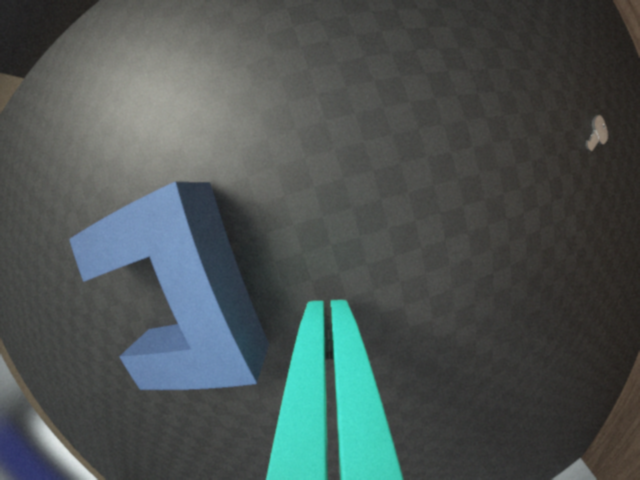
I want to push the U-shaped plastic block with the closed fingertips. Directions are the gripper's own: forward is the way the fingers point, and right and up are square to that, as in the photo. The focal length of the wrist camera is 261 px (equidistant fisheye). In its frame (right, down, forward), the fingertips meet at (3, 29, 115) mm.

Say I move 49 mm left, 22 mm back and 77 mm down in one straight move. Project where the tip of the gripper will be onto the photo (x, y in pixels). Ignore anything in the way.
(251, 417)

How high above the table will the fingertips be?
14 mm

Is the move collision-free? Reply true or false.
true

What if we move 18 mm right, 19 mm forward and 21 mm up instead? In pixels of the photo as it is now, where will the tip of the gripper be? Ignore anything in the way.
(362, 241)

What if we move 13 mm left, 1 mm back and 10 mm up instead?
(296, 288)

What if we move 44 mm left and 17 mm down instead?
(242, 330)
